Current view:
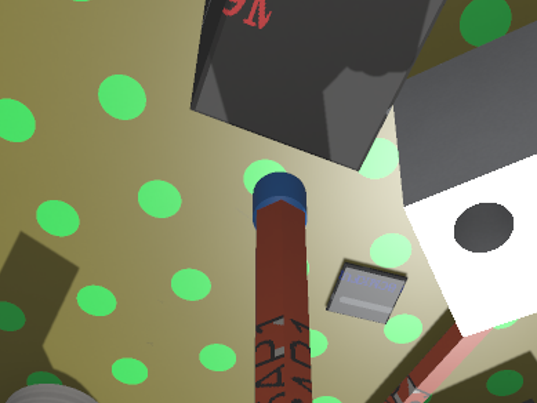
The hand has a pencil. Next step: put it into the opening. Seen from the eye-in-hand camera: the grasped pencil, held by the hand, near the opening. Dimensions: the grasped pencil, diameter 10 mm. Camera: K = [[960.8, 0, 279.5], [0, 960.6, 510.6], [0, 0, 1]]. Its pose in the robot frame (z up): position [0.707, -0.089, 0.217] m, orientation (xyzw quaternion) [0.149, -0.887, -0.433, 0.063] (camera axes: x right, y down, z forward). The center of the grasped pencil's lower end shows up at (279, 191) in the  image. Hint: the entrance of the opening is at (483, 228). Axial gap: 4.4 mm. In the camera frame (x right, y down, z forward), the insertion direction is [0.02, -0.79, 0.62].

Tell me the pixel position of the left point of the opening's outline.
(453, 231)
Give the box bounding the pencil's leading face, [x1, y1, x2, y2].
[258, 173, 300, 209]
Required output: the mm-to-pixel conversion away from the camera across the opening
4.2
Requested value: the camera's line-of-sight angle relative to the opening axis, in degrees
37°
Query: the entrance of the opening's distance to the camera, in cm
20.4 cm
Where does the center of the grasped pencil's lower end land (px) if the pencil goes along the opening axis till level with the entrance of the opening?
(279, 178)
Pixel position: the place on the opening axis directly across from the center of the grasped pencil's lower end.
(486, 241)
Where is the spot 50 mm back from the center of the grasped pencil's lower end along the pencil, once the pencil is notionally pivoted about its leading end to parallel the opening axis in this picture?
(273, 378)
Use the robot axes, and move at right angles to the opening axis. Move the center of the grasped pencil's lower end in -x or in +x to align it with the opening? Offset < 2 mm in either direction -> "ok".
-x
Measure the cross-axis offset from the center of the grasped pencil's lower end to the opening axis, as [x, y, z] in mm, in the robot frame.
[-42.0, -2.8, 0.0]
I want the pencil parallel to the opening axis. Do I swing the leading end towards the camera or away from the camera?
away
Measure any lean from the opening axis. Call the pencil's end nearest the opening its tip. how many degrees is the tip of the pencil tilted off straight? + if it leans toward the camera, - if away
+2°
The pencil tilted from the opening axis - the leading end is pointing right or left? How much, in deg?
left, 1°
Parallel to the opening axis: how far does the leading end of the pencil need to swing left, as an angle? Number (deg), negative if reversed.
-1
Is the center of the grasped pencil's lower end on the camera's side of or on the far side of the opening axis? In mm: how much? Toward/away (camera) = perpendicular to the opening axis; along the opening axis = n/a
camera's side, 16.9 mm
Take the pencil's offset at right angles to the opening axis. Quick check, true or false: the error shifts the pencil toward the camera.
True
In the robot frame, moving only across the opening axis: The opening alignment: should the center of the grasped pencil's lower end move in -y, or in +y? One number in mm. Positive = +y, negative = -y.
-2.8
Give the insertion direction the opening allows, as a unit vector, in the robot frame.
[0.00, 0.00, -1.00]
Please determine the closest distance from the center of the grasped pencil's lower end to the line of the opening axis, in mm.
42.1 mm
